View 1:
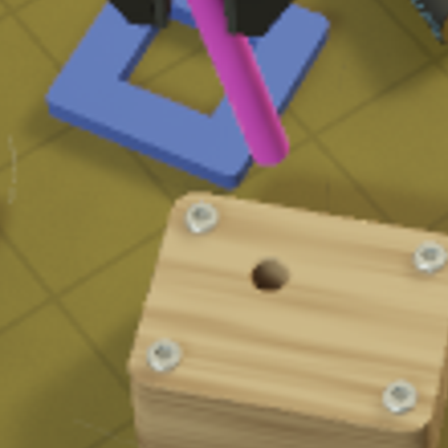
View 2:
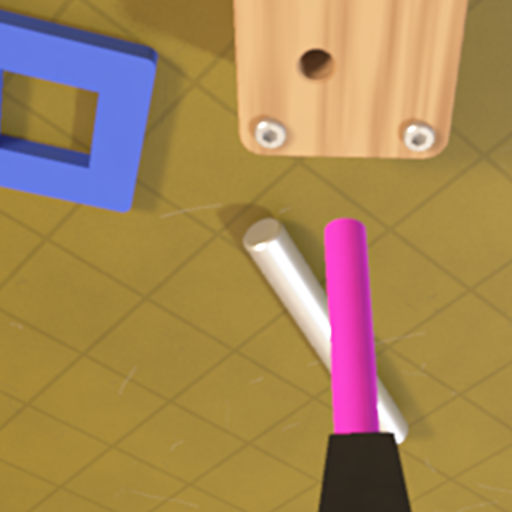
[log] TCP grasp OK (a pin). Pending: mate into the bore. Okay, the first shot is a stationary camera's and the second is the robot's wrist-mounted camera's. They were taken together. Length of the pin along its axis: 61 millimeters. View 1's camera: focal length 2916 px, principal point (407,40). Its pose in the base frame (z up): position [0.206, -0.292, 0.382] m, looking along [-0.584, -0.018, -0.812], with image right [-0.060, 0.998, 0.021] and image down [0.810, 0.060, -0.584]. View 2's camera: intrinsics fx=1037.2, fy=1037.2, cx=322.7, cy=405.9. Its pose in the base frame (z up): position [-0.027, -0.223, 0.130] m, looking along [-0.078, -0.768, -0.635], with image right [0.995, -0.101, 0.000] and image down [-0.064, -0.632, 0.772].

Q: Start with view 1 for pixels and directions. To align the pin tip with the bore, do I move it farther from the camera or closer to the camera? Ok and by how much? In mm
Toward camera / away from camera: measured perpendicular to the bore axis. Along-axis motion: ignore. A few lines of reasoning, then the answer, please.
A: View 1: tip at (270,149), bore at (269,274)
View 2: tip at (345,231), bore at (316,66)
Let g be the gap along the axis, d the offset away from view 1's camera, and s the offset to the right in view 1
s ≈ 0.8 mm
In view 1 it looks 18.6 mm out along the axis: 0.52 g + 0.86 d = 18.6
In view 2 it looks 4.2 mm across the axis (right is positive): -0.97 d - 0.23 s = 4.2
Solving: g = 43.2 mm, d = -4.5 mm
Answer: 4.5 mm farther
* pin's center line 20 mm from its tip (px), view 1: (239,74)
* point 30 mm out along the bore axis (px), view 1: (265,173)
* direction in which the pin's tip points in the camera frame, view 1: [0.18, 0.57, 0.80]
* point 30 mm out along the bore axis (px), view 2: (315,180)
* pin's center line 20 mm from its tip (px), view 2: (352,354)
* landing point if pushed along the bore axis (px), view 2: (341,57)
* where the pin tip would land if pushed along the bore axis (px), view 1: (274,298)
